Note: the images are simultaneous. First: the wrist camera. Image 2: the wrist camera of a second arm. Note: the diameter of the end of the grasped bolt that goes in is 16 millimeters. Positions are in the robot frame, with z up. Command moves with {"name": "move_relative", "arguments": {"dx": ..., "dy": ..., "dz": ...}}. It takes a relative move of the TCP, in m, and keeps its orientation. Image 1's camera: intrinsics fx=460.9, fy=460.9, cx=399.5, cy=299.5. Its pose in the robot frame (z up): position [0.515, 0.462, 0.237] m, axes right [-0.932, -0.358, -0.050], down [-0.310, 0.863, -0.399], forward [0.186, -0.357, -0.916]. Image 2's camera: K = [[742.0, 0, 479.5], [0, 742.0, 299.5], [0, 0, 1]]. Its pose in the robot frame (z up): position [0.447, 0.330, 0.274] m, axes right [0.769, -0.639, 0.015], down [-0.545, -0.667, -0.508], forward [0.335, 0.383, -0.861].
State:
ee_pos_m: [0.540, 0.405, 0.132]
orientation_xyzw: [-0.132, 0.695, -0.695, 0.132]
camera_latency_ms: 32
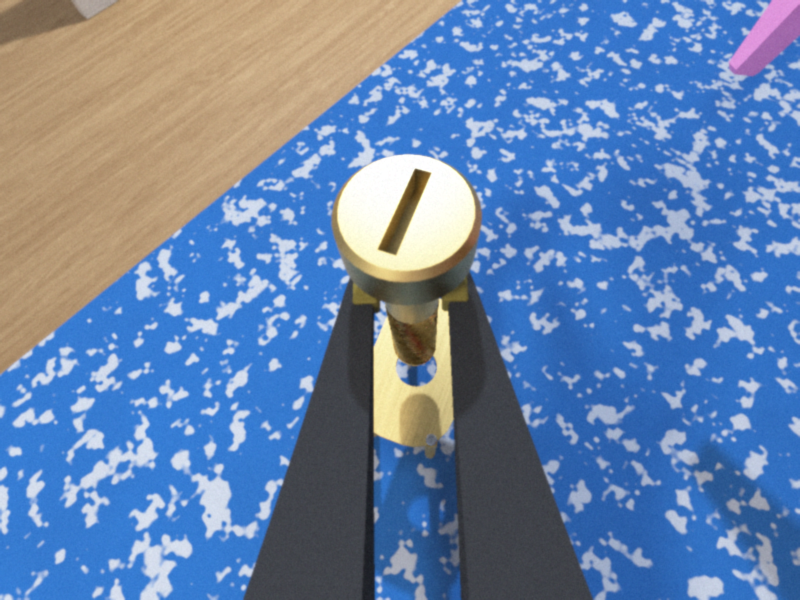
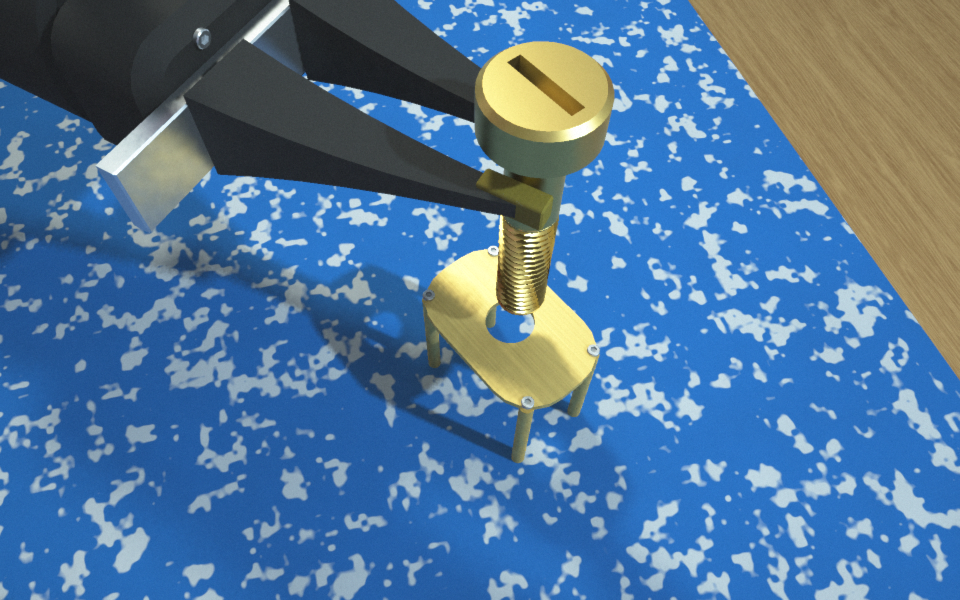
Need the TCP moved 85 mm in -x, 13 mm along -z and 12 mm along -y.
{"name": "move_relative", "arguments": {"dx": -0.085, "dy": -0.012, "dz": -0.013}}
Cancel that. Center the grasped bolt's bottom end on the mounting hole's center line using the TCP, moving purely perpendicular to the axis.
{"name": "move_relative", "arguments": {"dx": -0.001, "dy": 0.002, "dz": 0.000}}
